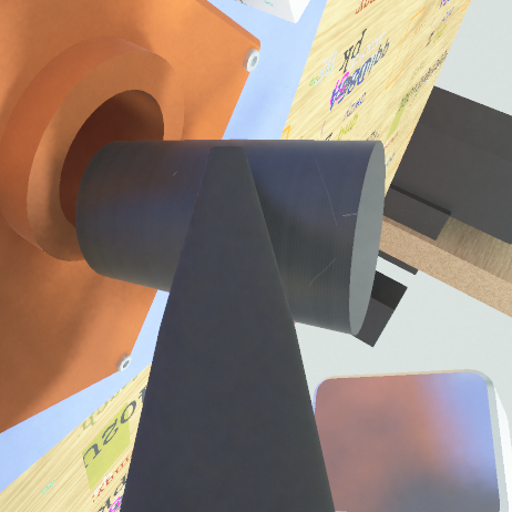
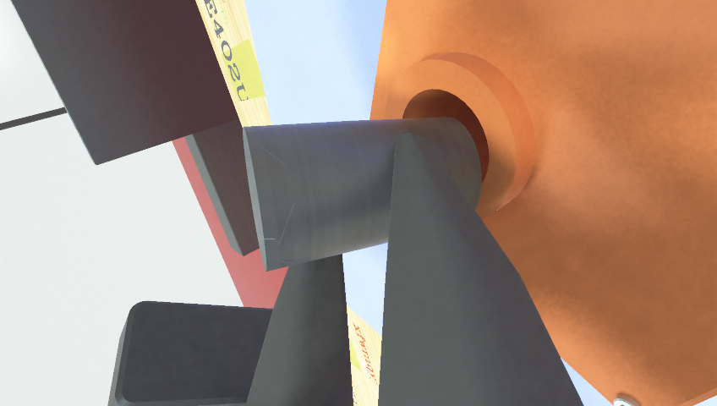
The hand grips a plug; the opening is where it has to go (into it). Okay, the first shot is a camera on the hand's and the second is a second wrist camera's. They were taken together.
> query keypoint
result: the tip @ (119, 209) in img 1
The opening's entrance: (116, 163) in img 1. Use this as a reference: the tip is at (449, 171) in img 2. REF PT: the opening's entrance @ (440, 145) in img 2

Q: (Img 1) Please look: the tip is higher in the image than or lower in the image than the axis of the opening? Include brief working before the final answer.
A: Tip at (119, 209), opening at (116, 163)
Gap along the axis ≈ 4.3 mm
Pushed straight in, it lands at (100, 198)
Its miss has a component of 38.6 px down in the image
Scale that way ≈ 5.78 px/mm
Offset = 38.6 / 5.78 = 6.7 mm
Final answer: lower

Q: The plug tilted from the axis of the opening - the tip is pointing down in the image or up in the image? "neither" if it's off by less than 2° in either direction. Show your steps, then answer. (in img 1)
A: Tip at (119, 209)
30 mm back along its center line: (288, 229)
If it were straight, that would be at (268, 297)
The difference has a component of 68.8 px up in the image
At about 6.63 px/mm, that's 68.8 / 6.63 = 10.4 mm
Its back end leans asin(10.4 / 30) = 20° that way, so its tip points down in the image
Final answer: down

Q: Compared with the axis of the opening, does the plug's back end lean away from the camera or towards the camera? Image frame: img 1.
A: towards

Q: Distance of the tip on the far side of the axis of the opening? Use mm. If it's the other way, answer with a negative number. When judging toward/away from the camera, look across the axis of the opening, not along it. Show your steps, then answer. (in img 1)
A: Img 1: tip at (119, 209), opening at (116, 163)
Img 2: tip at (449, 171), opening at (440, 145)
Let g be the gap along the axis, d the offset away from img 1's camera, and s the offset downward in img 1
s ≈ 6.7 mm
In img 1 it looks 4.1 mm out along the axis: 0.84 g + 0.55 d - 0.02 s = 4.1
In img 2 it looks 0.8 mm out along the axis: 0.73 g - 0.65 d - 0.23 s = 0.8
Solving: g = 4.3 mm, d = 1.2 mm
Final answer: 1.2
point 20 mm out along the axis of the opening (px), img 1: (211, 215)
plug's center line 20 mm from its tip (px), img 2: (363, 184)
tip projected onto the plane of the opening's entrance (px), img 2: (462, 164)
